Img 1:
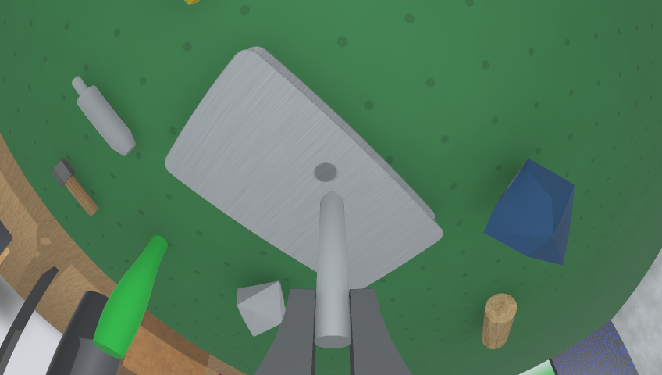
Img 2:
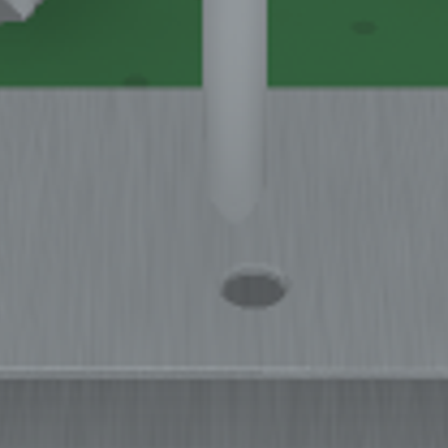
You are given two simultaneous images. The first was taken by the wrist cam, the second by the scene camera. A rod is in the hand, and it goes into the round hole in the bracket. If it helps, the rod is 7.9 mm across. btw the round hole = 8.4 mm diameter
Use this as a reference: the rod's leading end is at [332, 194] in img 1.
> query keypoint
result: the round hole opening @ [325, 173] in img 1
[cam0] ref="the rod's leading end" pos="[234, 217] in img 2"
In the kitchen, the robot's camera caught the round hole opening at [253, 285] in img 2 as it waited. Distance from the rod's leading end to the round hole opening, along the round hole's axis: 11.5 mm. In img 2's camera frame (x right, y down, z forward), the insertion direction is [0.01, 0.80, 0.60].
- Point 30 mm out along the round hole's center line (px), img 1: [326, 226]
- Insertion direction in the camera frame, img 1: [-0.03, -0.55, 0.84]
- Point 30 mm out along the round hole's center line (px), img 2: [256, 97]
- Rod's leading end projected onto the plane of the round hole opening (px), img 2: [234, 286]
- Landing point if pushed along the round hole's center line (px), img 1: [331, 177]
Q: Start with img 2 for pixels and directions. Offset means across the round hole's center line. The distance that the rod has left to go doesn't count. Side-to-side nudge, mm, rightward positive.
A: 2.5 mm
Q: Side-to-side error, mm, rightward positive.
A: -2.5 mm
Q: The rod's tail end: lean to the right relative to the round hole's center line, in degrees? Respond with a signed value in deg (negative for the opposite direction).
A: -1
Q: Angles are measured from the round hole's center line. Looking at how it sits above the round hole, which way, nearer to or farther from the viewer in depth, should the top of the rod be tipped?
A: Toward the viewer
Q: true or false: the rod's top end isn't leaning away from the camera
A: false
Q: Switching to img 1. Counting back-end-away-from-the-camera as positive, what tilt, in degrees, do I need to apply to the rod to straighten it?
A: -2 degrees
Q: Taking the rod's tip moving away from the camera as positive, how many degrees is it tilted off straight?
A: -2°
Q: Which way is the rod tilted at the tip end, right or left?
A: Right
